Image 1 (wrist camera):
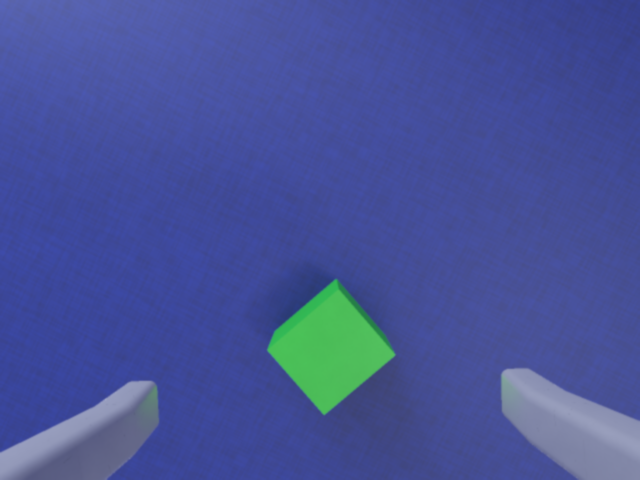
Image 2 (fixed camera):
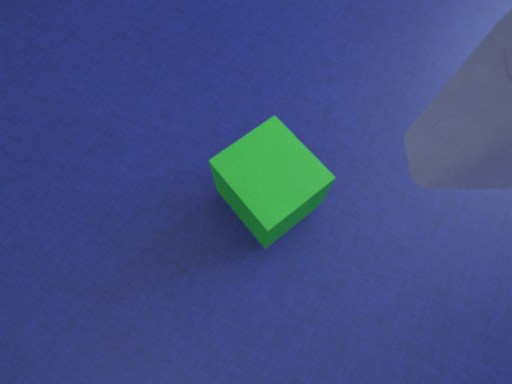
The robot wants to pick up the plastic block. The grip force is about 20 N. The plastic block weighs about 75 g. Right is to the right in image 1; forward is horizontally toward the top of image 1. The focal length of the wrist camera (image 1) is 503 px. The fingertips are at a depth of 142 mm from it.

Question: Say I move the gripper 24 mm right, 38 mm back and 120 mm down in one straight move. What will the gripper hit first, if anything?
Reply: Nothing
